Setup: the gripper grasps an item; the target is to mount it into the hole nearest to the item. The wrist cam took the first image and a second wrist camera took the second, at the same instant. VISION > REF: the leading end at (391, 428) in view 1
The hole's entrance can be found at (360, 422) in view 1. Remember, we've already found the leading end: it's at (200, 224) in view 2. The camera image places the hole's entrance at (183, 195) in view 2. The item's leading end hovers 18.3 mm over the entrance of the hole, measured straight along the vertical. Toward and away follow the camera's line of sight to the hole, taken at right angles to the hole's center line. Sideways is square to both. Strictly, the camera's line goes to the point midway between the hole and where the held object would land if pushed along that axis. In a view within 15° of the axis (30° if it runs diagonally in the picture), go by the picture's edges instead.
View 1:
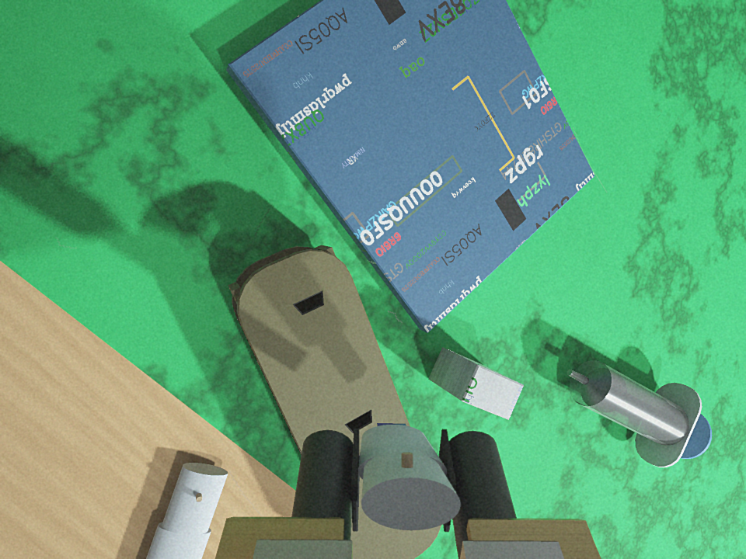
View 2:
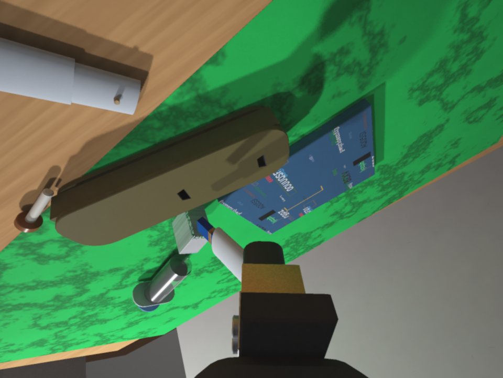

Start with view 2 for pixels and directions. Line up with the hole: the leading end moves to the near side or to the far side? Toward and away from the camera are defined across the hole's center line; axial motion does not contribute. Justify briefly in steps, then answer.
View 2: leading end at (200, 224), hole at (183, 195)
View 1: leading end at (391, 428), hole at (360, 422)
Let g be the gap along the axis, d the offset away from view 2's camera, and s the offset to the right in view 2
s ≈ 4.0 mm
In view 2 it looks 17.8 mm out along the axis: 0.82 g + 0.58 d - 0.01 s = 17.8
In view 1 it looks 6.3 mm across the axis (right is positive): 0.88 d + 0.47 s = 6.3
Solving: g = 18.2 mm, d = 5.0 mm
Answer: near side
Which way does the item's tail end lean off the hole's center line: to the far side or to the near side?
near side
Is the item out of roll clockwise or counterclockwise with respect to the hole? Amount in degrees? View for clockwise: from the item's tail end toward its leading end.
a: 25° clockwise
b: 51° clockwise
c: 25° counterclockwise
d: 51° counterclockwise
a
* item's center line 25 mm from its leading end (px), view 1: (394, 442)
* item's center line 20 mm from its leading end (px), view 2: (220, 244)
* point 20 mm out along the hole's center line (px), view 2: (192, 225)
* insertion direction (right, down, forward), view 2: [-0.36, -0.76, 0.54]
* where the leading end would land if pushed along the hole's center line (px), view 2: (191, 198)
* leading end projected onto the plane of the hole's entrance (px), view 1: (371, 408)
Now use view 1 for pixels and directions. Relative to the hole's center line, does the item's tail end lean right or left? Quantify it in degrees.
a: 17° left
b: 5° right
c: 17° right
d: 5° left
d
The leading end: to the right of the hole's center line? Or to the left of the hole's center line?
right
